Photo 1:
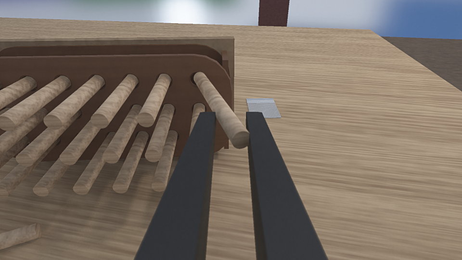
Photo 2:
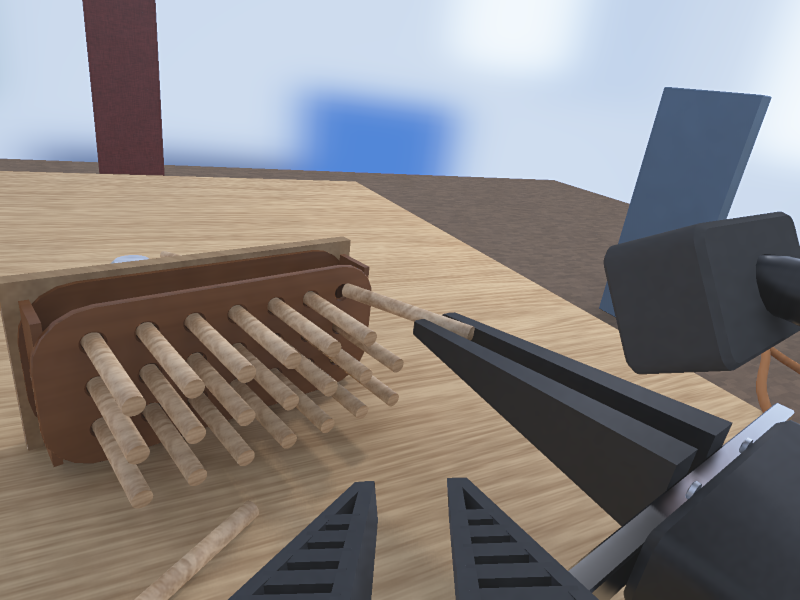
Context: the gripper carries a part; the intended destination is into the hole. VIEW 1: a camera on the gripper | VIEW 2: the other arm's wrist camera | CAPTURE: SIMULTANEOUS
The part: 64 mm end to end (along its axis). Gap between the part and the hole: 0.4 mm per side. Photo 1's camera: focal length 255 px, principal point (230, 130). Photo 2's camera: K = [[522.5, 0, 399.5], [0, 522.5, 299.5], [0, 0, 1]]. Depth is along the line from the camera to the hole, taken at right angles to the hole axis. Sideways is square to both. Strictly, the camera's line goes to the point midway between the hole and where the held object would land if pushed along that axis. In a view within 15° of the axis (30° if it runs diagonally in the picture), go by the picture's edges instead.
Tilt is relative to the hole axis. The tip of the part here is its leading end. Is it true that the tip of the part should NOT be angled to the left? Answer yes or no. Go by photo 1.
yes
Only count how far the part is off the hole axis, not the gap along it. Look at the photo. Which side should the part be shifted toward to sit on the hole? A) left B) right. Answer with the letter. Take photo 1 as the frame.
A
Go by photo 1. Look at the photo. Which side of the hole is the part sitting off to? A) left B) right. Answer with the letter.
B
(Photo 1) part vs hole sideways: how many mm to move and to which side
1 mm, left
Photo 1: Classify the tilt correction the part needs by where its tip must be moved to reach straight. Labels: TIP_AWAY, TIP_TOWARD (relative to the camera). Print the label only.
TIP_TOWARD
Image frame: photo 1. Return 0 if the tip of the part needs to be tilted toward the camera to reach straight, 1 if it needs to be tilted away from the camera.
0
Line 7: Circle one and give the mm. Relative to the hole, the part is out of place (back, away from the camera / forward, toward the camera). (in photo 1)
Forward, toward the camera, 2 mm
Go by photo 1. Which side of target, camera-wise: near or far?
Near.
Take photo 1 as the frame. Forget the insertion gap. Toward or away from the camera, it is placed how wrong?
Too much toward the camera
